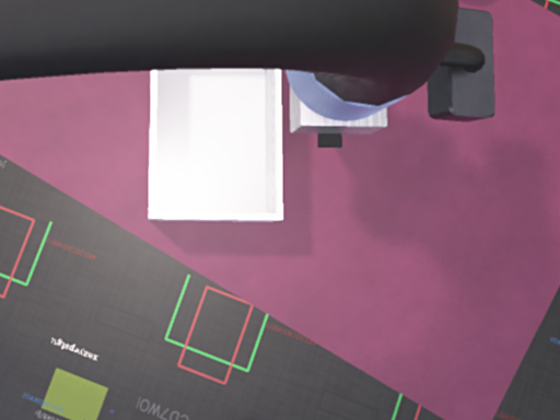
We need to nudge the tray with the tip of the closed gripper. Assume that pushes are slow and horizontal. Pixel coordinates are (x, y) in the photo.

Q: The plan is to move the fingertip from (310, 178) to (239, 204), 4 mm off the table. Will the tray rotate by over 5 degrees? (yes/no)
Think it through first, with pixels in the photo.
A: In the photo, it goes mostly left.
The center of mass is at (211, 128).
The push's line passes below the center of mass.
Pushing left, below the center of mass, turns it clockwise.
Answer: yes
